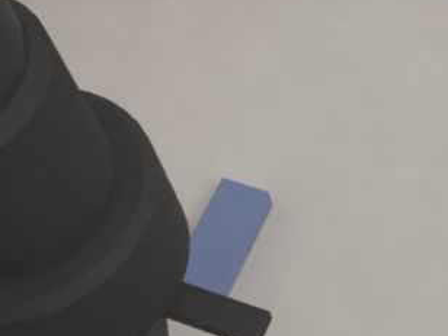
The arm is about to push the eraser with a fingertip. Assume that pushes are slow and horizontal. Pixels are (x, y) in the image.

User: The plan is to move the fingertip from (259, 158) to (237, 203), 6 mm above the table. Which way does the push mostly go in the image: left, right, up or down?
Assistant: down

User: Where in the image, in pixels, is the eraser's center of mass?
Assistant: (220, 244)

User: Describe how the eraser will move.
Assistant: It slides along with almost no turn.
